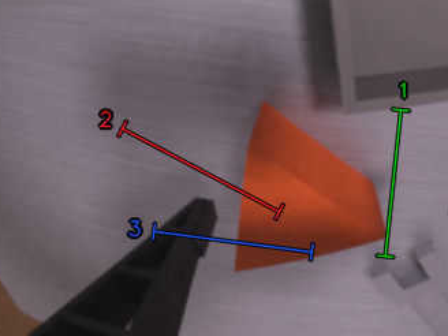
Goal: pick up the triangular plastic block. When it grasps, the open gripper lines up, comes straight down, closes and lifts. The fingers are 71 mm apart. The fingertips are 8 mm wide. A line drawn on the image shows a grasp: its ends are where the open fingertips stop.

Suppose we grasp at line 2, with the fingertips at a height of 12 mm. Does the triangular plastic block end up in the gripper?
No
